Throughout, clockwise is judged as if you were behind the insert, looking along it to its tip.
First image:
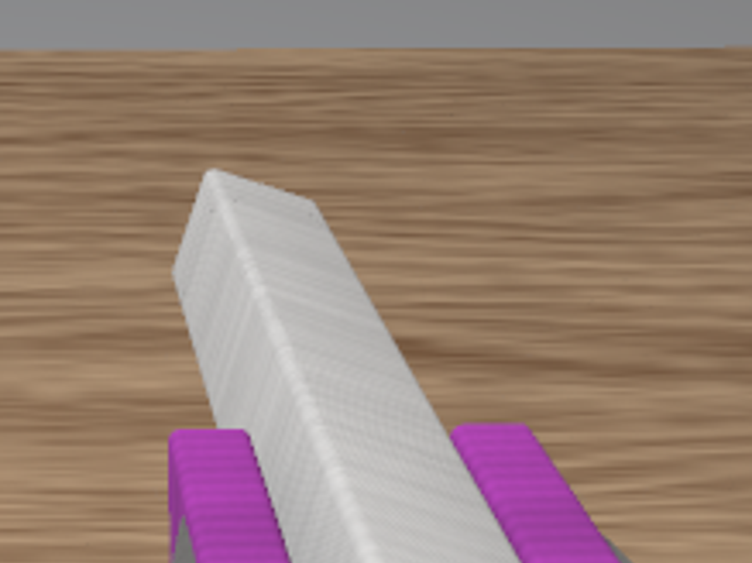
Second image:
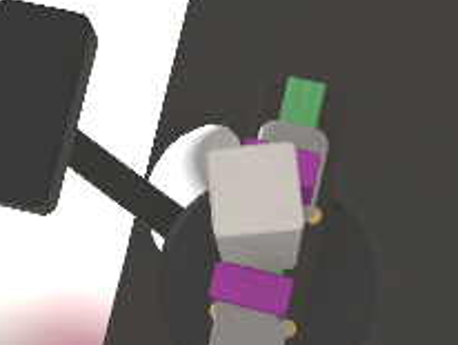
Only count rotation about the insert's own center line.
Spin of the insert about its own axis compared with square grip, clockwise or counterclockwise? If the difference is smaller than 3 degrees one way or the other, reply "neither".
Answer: clockwise
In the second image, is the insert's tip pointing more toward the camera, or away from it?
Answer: toward
